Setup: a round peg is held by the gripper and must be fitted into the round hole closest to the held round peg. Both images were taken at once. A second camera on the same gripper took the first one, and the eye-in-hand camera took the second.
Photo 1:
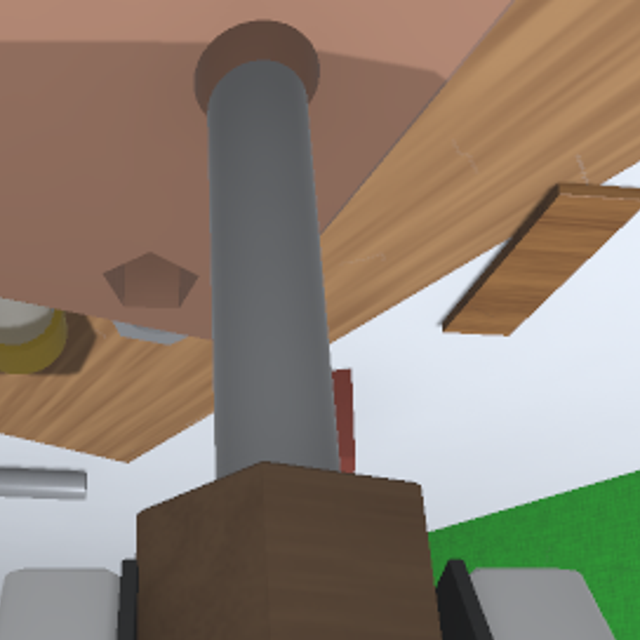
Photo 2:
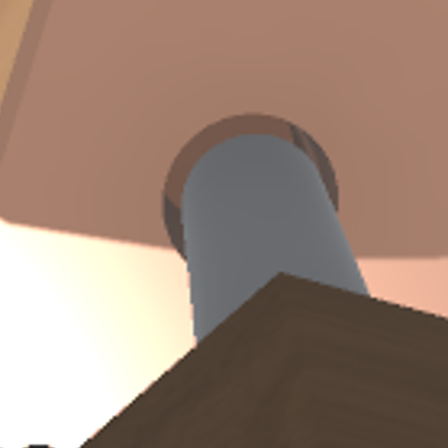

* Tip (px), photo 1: (256, 111)
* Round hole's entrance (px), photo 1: (256, 82)
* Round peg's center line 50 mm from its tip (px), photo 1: (279, 525)
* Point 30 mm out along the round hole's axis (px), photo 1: (258, 324)
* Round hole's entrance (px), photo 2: (250, 203)
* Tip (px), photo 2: (253, 204)
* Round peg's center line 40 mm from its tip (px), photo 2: (310, 429)
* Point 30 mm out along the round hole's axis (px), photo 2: (297, 288)
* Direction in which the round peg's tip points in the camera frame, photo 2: [0.00, -0.45, 0.89]
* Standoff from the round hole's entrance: 3 mm
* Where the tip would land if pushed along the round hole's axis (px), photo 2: (249, 197)
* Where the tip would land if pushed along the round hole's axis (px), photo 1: (256, 85)

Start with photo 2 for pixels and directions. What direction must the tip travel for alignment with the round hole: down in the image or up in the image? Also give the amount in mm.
0 mm

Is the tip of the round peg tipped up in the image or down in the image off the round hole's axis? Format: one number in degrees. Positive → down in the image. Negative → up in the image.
-7

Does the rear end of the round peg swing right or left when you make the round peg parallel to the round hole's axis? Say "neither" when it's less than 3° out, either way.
neither

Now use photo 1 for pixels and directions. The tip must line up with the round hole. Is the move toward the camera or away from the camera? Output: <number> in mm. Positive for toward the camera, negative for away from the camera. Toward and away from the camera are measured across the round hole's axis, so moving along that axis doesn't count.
0
